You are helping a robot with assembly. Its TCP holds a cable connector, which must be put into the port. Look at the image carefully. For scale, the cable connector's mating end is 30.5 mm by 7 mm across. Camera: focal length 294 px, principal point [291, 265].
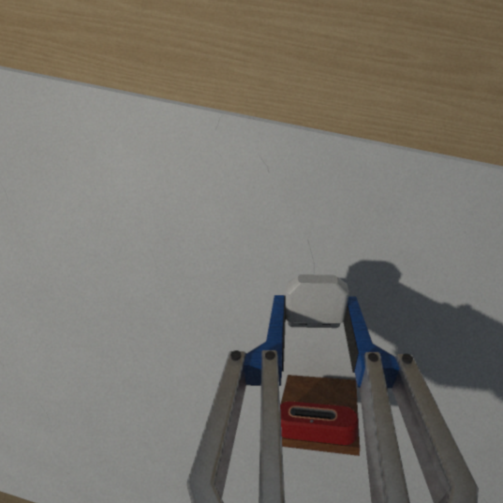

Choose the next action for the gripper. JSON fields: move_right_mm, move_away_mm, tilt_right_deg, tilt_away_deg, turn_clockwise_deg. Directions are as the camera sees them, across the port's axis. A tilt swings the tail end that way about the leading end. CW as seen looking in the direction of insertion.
{"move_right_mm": -2.2, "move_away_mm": 1.3, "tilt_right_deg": -4, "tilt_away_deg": 13, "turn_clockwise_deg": 9}

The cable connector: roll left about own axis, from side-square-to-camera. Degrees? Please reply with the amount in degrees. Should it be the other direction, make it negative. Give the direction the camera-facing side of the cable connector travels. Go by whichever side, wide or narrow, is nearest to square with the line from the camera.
-7
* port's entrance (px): [312, 413]
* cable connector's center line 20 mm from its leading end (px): [316, 297]
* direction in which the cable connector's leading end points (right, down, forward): [-0.02, 0.83, 0.56]

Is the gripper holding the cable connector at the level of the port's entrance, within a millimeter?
no
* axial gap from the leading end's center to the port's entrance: 71 mm
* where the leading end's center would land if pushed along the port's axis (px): [315, 414]
